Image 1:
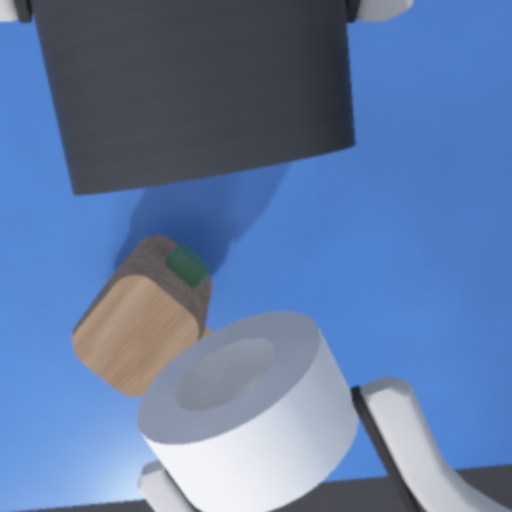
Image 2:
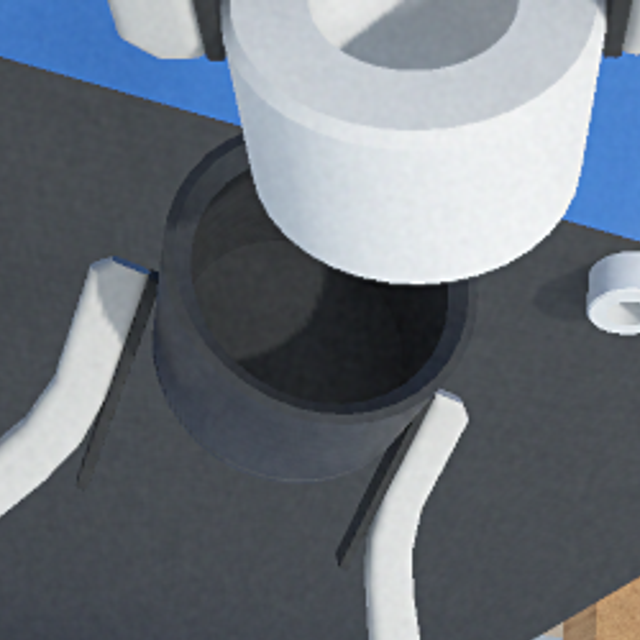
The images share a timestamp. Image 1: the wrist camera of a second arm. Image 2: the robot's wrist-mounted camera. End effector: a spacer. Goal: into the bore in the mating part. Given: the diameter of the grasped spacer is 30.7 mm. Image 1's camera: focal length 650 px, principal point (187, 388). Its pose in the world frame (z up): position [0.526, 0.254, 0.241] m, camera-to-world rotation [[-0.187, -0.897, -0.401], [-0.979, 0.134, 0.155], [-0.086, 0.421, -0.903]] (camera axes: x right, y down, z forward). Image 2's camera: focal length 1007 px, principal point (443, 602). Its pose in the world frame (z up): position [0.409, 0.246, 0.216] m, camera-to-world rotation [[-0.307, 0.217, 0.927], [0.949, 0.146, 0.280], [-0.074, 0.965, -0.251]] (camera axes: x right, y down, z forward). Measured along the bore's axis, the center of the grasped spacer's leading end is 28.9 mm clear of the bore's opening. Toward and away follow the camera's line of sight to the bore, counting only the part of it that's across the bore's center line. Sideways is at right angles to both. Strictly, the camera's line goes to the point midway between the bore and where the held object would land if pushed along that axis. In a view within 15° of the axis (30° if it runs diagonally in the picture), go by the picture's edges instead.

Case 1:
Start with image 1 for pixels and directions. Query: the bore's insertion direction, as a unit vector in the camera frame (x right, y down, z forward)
[-0.17, -0.92, -0.35]
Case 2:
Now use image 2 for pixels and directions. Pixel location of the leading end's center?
(416, 151)
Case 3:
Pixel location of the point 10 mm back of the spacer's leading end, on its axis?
(414, 56)
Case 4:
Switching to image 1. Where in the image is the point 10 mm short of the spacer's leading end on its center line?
(253, 421)
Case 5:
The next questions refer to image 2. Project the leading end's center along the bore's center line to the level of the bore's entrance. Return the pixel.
(346, 289)
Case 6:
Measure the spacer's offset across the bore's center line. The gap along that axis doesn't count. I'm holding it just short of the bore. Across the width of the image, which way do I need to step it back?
To the left.
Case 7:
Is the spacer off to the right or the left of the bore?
It's off to the right.
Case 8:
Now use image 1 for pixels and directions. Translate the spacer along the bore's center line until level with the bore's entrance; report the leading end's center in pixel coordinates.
(192, 173)
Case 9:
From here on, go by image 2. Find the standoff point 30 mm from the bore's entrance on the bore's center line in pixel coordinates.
(396, 118)
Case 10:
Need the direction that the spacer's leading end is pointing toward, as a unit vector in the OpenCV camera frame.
[-0.01, 0.38, 0.93]
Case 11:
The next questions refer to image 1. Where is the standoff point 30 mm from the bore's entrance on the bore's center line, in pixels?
(241, 373)
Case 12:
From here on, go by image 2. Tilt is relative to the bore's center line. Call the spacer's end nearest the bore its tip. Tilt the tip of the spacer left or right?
Left
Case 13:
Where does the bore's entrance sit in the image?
(328, 270)
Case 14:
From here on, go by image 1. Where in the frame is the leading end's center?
(224, 372)
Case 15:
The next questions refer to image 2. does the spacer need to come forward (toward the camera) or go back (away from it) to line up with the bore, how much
back, 1.0 mm
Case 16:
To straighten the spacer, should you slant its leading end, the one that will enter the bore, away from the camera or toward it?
away
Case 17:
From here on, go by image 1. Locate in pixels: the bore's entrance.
(211, 169)
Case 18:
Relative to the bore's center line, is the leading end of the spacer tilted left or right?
Left
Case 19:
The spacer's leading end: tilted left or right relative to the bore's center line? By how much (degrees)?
19° left
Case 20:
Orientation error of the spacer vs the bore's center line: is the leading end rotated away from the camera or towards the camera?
Towards
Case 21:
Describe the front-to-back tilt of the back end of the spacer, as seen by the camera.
Leaning away from the camera
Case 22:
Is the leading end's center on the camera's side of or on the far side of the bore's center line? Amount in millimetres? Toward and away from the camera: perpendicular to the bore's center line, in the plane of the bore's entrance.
1.6 mm to the camera's side
